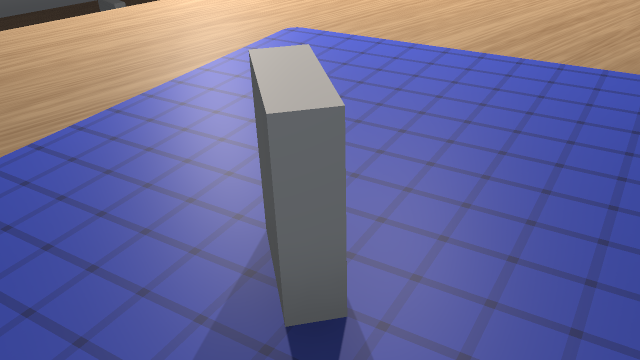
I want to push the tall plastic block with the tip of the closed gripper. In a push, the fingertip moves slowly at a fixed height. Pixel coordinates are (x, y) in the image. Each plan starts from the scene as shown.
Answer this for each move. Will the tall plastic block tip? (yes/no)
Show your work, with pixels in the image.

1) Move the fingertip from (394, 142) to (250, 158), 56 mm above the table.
Center of mass: (297, 181)
The push is 56 mm up, and the edge of the base is 12 mm past the center of mass.
Tipping takes table friction over about 0.2, and most tables have more.
Answer: yes

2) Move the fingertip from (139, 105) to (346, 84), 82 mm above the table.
Center of mass: (297, 181)
The push is 82 mm up, and the edge of the base is 12 mm past the center of mass.
Tipping takes table friction over about 0.1, and most tables have more.
Answer: yes
